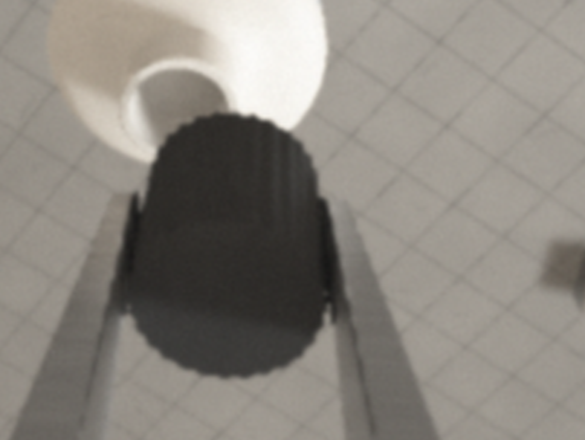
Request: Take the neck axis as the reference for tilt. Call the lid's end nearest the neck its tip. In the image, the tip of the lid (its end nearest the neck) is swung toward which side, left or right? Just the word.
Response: right

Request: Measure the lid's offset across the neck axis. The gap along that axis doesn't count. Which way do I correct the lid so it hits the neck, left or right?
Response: left

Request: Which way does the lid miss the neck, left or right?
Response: right
